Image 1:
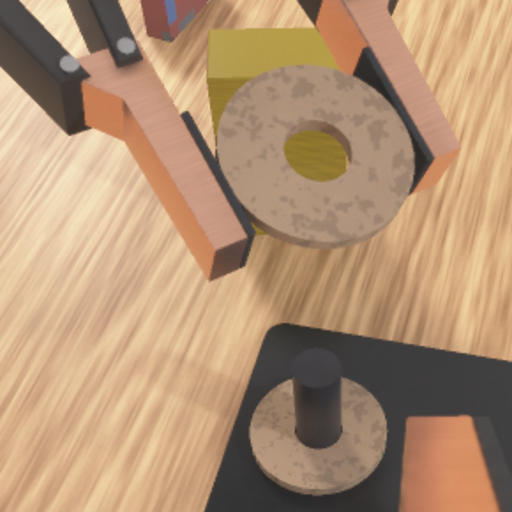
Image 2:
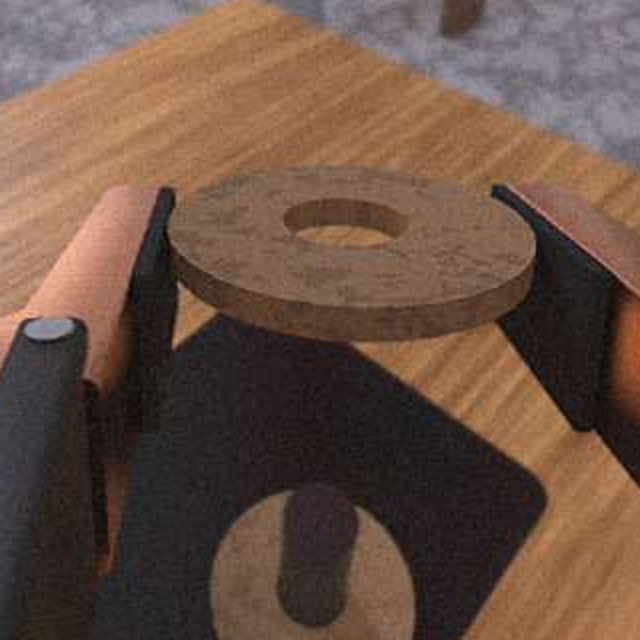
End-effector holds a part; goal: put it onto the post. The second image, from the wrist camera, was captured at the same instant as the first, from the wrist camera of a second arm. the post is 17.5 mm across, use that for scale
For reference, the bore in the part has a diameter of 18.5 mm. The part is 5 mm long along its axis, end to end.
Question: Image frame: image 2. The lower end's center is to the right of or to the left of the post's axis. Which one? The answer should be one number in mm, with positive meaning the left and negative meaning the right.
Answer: 2.2
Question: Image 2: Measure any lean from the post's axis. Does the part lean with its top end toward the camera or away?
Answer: away
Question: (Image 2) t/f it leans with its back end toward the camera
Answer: false
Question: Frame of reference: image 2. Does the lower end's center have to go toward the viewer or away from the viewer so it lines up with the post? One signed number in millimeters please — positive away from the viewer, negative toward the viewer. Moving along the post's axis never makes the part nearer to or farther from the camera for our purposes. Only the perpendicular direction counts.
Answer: 1.8
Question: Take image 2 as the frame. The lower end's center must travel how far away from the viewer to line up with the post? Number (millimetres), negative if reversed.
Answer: 1.8
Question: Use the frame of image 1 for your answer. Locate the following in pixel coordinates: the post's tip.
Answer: x=316, y=367
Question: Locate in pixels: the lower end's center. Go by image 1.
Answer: x=315, y=160
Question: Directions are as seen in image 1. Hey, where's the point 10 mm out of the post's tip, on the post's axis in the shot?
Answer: x=315, y=350
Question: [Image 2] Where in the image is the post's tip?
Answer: x=321, y=519
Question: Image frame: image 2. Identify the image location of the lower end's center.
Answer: x=343, y=249
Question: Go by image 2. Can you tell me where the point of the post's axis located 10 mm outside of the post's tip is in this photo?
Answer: x=324, y=497
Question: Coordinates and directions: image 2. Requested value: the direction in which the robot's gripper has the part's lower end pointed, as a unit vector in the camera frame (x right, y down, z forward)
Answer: [0.02, 0.95, 0.30]
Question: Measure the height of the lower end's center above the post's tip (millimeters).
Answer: 90.1 mm
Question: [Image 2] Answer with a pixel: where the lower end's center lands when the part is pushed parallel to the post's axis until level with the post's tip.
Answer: x=310, y=524
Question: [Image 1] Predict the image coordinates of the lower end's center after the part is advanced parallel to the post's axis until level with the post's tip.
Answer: x=320, y=362
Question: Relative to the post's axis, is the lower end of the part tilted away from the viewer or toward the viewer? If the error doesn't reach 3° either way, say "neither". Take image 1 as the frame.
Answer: away
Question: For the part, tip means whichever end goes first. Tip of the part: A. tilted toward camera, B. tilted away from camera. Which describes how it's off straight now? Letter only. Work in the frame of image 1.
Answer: B
